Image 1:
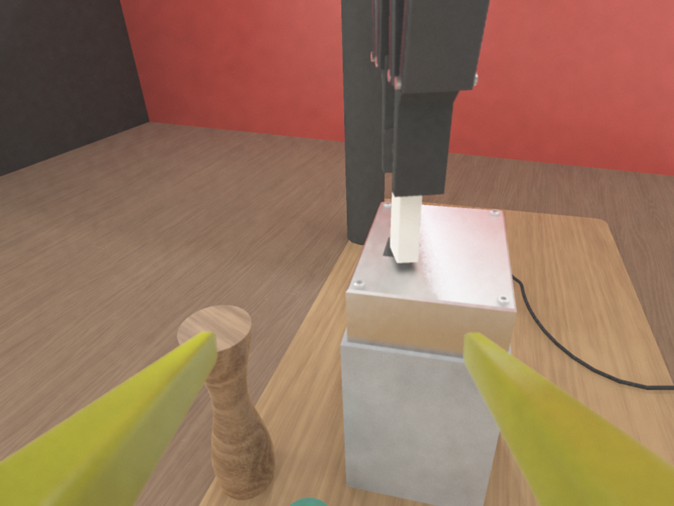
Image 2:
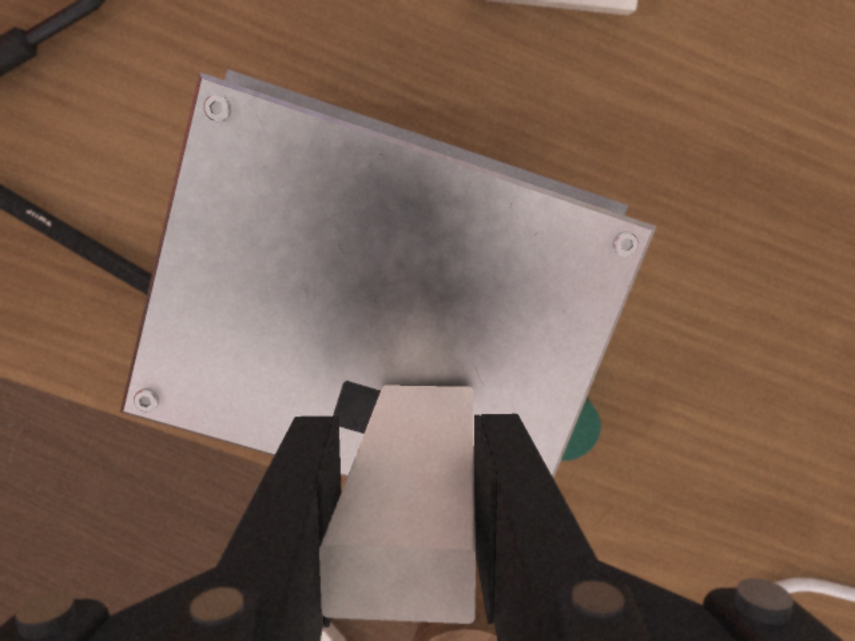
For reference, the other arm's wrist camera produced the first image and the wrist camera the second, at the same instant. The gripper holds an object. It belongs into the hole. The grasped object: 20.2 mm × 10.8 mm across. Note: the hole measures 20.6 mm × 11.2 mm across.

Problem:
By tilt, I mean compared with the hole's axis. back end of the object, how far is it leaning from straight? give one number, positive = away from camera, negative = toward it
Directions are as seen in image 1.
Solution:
+6°

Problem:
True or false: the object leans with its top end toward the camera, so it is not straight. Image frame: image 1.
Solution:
False

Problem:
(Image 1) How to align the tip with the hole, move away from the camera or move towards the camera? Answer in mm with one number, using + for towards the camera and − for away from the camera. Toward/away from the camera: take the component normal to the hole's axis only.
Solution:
-10

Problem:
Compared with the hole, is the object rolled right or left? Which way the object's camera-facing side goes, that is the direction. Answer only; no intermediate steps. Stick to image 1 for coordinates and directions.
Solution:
Right

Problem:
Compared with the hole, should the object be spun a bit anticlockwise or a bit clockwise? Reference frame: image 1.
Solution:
clockwise

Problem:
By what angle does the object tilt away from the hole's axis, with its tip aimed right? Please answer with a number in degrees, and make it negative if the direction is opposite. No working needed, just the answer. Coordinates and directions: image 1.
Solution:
0

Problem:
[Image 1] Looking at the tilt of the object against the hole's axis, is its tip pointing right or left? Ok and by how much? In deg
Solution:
0°

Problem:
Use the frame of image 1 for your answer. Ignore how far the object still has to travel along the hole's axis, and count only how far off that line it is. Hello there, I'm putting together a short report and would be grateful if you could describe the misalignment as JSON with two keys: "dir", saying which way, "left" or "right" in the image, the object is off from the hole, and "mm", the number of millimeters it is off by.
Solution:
{"dir": "right", "mm": 4}

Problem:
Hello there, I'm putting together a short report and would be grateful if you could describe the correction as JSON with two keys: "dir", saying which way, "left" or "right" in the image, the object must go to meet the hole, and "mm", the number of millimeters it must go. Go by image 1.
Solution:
{"dir": "left", "mm": 4}
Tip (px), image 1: (403, 253)
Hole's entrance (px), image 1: (395, 247)
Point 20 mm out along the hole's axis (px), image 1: (396, 213)
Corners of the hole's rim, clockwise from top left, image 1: (388, 237), (408, 238), (403, 258), (382, 256)
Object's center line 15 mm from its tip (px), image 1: (405, 226)
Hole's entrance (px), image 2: (380, 414)
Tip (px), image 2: (427, 409)
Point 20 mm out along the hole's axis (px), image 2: (377, 453)
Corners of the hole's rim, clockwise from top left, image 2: (344, 379), (431, 405), (416, 449), (330, 424)
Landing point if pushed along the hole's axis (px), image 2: (427, 405)
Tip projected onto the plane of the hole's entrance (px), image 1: (403, 257)

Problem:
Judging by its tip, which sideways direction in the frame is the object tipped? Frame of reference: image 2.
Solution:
Right
